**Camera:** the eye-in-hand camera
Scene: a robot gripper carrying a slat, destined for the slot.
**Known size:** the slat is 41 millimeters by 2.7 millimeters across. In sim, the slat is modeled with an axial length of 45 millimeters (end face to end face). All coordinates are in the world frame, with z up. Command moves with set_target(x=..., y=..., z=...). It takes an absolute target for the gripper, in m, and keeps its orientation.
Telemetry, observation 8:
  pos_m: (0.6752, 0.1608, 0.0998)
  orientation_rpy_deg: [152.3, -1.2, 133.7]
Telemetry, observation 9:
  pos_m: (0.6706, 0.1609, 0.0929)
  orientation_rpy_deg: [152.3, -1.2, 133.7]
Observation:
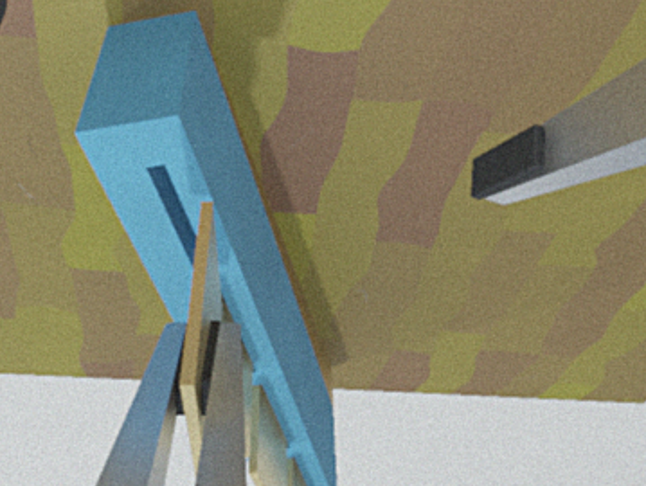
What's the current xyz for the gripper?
(0.6706, 0.1609, 0.0929)
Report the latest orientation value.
[152.3, -1.2, 133.7]
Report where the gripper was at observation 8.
(0.6752, 0.1608, 0.0998)
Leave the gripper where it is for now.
set_target(x=0.6706, y=0.1609, z=0.0929)
